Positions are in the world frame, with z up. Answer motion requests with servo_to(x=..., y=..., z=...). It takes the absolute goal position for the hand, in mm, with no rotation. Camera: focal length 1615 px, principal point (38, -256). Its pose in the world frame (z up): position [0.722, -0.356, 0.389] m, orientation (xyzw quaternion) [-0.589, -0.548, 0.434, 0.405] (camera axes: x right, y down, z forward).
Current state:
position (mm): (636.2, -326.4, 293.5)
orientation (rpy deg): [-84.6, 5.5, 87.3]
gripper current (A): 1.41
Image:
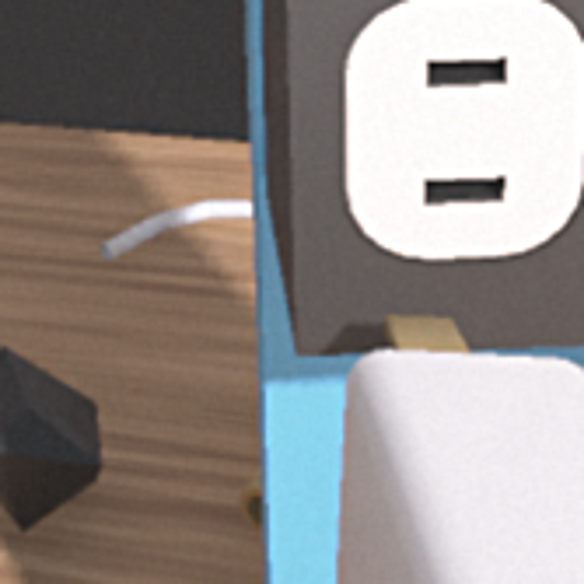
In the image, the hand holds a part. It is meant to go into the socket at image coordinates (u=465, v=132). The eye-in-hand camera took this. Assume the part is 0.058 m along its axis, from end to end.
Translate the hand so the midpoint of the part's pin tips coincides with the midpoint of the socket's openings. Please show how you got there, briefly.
Now at (636.2, -326.4, 293.5)
Move by (-6.1, 6.5, 23.5)
x: 636.2 - 6.1 = 630.1
y: -326.4 + 6.5 = -319.9
z: 293.5 + 23.5 = 317.0
Answer: servo_to(x=630.1, y=-319.9, z=317.0)

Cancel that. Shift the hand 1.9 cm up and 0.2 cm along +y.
servo_to(x=636.2, y=-324.4, z=312.5)
